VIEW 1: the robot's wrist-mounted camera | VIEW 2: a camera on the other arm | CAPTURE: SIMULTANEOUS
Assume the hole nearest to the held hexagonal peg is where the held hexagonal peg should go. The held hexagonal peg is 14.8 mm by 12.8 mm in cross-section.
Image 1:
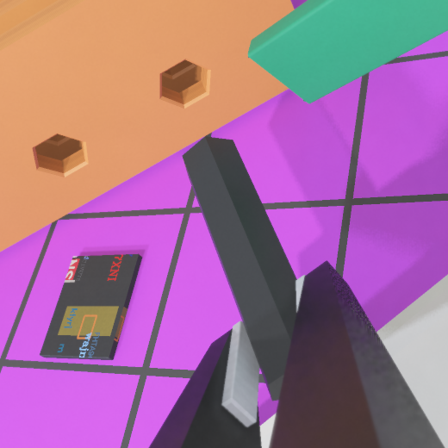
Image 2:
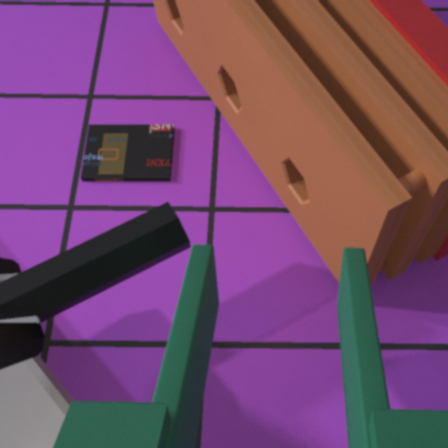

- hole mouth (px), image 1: (185, 84)
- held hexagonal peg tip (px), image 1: (210, 158)
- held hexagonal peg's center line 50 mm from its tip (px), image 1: (279, 324)
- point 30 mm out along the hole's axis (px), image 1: (214, 151)
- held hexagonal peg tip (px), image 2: (179, 224)
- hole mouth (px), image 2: (295, 182)
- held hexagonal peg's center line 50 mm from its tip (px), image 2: (11, 308)
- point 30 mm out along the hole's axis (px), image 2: (210, 224)
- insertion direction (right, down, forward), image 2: [0.86, -0.47, 0.20]
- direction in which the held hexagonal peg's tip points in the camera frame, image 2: [0.86, -0.47, 0.20]
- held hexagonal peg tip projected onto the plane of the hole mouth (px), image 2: (295, 167)
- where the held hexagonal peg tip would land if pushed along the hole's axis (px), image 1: (172, 67)
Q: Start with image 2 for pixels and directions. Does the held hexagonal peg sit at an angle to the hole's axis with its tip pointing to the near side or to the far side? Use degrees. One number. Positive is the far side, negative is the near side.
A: 0
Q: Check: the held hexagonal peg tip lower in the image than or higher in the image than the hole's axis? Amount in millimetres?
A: higher, 4 mm
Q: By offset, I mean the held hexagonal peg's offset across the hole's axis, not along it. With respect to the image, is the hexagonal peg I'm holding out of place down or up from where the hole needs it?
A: up
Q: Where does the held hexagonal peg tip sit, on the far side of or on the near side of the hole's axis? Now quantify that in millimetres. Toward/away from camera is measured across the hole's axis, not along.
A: near side, 6 mm
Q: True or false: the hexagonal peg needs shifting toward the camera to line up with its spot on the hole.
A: False
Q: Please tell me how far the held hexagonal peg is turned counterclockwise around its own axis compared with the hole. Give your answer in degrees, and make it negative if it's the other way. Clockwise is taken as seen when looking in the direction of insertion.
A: 14
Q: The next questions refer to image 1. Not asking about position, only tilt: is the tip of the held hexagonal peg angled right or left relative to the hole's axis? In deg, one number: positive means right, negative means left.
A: 0
